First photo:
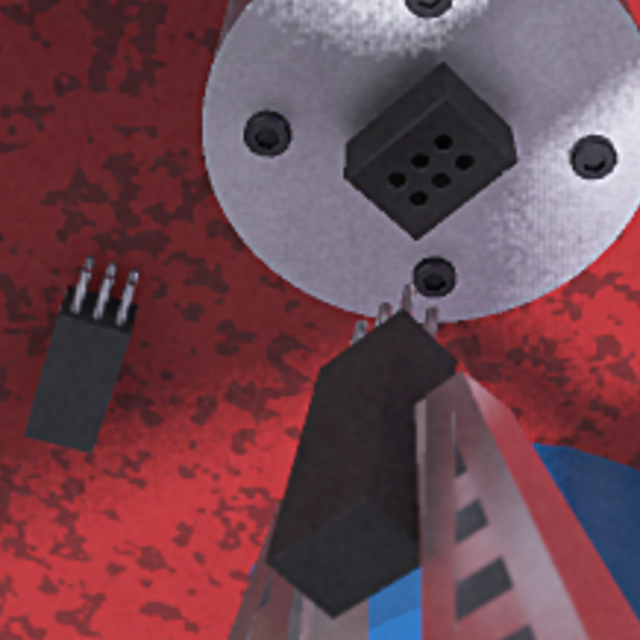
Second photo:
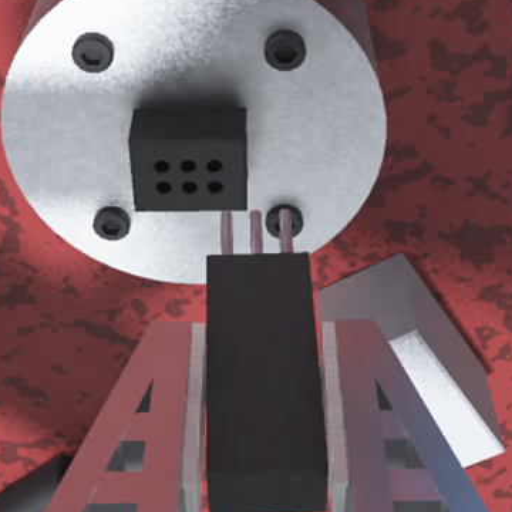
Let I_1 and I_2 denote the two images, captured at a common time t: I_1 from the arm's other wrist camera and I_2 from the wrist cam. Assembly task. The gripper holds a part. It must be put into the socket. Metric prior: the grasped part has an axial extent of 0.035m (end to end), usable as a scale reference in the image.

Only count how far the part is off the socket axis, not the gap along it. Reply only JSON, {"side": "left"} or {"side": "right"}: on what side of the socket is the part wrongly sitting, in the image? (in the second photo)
{"side": "right"}
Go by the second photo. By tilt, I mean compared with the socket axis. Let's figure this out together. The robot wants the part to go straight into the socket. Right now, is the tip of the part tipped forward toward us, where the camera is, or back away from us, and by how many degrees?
Forward toward us, 8 degrees.
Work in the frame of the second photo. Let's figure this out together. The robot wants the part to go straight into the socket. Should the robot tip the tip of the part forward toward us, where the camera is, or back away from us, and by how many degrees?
Back away from us, 8 degrees.
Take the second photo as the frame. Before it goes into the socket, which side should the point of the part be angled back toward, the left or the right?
It should be angled back toward the right.
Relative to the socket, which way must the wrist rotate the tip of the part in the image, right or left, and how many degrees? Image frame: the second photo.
Right, 2 degrees
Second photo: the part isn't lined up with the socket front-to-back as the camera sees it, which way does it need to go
back, away from the camera
